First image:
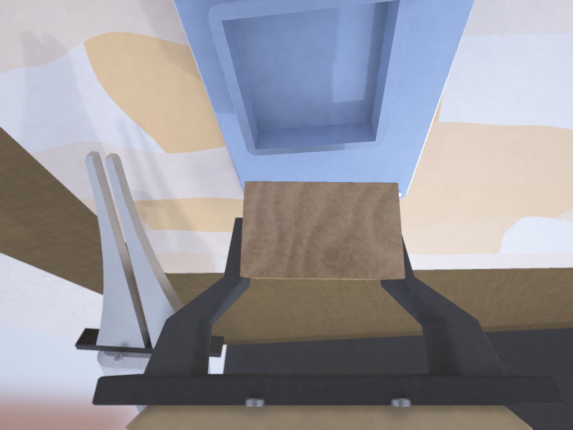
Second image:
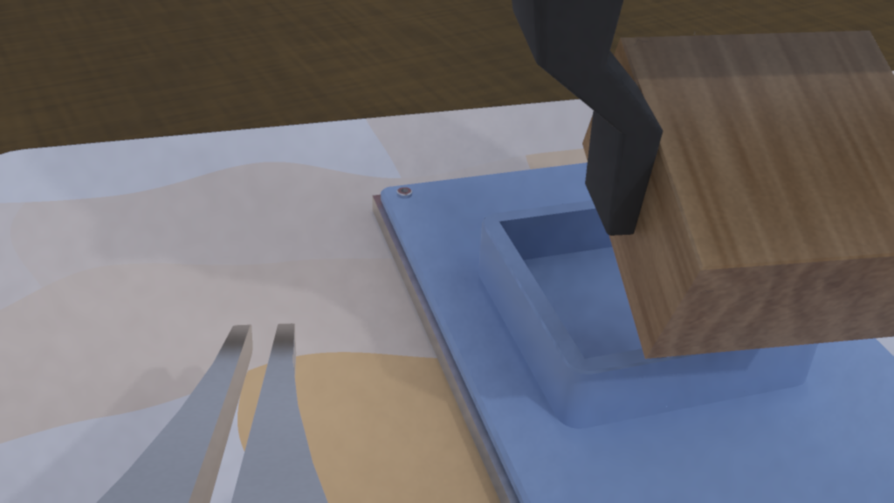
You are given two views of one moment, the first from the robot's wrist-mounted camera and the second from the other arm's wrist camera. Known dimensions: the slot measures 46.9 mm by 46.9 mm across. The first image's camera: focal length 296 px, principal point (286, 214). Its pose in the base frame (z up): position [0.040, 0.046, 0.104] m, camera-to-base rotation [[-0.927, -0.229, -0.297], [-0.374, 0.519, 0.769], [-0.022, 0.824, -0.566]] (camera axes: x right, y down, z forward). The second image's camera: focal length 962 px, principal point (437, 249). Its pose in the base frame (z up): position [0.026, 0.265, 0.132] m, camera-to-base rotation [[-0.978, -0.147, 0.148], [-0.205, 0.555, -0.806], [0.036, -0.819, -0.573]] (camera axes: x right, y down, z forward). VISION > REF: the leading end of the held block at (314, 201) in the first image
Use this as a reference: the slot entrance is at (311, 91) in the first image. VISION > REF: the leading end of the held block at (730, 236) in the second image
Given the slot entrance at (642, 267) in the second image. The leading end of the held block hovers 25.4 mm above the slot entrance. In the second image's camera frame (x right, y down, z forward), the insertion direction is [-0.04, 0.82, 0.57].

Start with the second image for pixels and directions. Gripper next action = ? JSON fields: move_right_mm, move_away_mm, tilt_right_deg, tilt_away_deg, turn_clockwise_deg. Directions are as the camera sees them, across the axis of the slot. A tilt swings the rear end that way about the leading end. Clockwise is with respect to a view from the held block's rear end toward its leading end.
{"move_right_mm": -14.5, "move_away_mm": 22.0, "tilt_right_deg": -11, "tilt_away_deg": 19, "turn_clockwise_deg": -7}
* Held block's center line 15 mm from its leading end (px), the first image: (314, 244)
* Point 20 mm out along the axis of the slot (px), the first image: (313, 131)
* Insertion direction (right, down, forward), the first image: [0.02, -0.82, 0.57]
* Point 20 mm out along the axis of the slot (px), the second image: (658, 185)
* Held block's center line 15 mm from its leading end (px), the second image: (764, 183)
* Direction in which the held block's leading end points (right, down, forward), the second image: [-0.11, 0.55, 0.83]
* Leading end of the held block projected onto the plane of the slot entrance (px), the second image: (702, 348)
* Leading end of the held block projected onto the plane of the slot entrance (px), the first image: (312, 151)
